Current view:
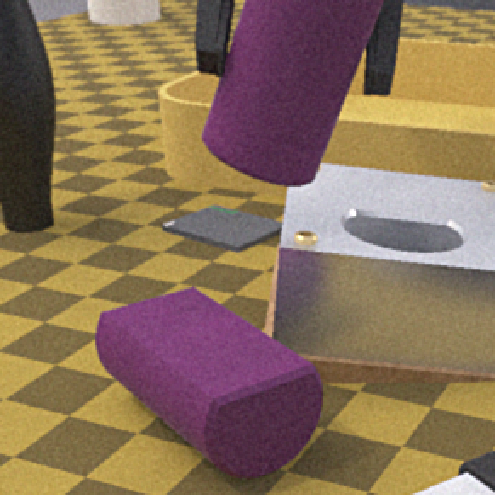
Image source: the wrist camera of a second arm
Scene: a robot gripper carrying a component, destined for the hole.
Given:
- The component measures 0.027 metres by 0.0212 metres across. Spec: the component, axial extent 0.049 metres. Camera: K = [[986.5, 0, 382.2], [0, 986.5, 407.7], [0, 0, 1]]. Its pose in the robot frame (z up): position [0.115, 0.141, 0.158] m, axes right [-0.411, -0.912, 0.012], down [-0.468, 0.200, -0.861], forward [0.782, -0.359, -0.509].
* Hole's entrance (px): x=404, y=228
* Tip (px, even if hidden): x=257, y=161
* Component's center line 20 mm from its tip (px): x=287, y=77
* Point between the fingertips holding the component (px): x=294, y=74
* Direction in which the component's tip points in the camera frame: [-0.38, 0.80, 0.47]
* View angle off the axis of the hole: 70°
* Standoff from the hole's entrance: 11.7 mm
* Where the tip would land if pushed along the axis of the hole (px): x=254, y=210
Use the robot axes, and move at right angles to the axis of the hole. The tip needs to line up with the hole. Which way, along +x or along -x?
-x
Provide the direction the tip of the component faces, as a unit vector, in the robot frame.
[0.15, 0.34, -0.93]
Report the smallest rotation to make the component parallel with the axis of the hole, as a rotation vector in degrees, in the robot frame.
[-14, 6, 0]
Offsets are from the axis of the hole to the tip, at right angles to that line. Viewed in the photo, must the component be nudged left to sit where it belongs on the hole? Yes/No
No
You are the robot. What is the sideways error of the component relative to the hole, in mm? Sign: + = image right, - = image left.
-35.4 mm
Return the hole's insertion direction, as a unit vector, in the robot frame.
[0.04, 0.11, -0.99]
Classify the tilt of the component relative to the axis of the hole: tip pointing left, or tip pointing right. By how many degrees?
15° left
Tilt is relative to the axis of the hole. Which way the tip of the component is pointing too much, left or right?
It points too much to the left.
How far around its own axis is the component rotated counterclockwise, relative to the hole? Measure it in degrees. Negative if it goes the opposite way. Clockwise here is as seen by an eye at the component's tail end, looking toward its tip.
0
